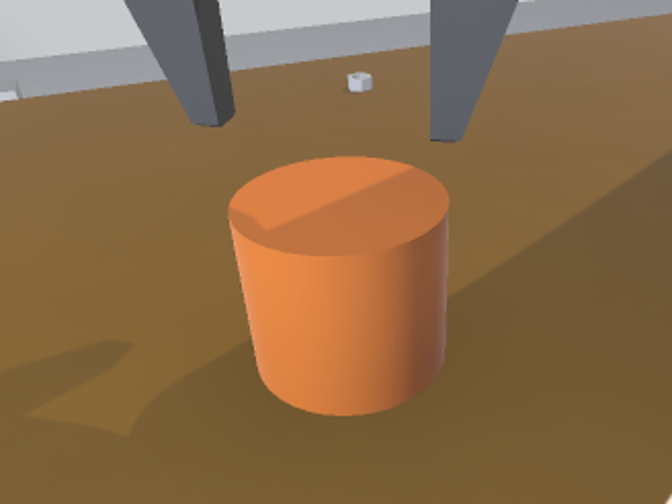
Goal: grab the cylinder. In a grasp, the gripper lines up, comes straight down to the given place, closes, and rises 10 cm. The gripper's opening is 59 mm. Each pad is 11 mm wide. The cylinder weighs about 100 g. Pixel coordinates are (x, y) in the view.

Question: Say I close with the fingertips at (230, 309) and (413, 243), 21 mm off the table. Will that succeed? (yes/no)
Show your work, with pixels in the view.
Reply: Way in: clear.
The fingers overlap it by 27 mm from their tips.
Width at the pads: 53 mm
Once gripped, the pads press on it about 10° from head-on.
Weight: about 100 g
Center of mass: (346, 281), 10 mm horizontally from the middle of where it's gripped
The pads can hold that.
Answer: yes
